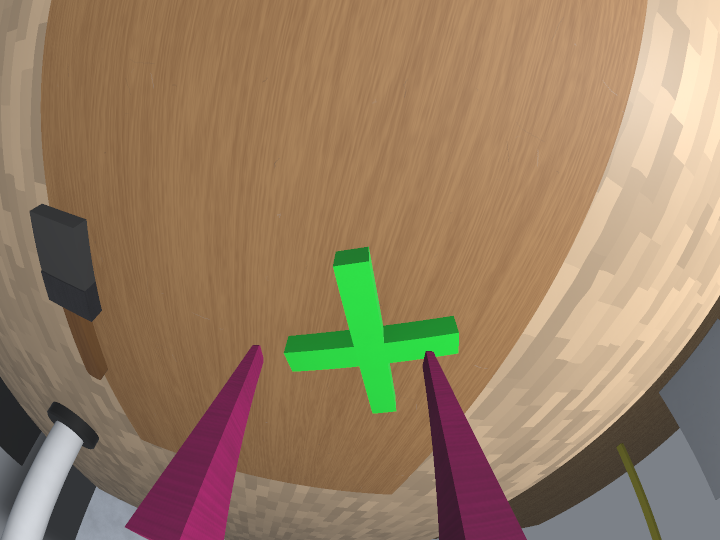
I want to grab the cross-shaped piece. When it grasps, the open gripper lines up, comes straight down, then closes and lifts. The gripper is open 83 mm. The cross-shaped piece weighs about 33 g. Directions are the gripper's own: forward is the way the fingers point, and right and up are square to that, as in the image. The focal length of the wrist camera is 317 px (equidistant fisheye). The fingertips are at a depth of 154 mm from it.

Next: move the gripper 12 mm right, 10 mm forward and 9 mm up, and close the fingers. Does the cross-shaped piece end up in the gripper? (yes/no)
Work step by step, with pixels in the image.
Open fingertips: (286, 326) and (447, 330)
Their height above the table: 6 mm
Way in: a finger hits the cross-shaped piece at (451, 332).
Answer: no
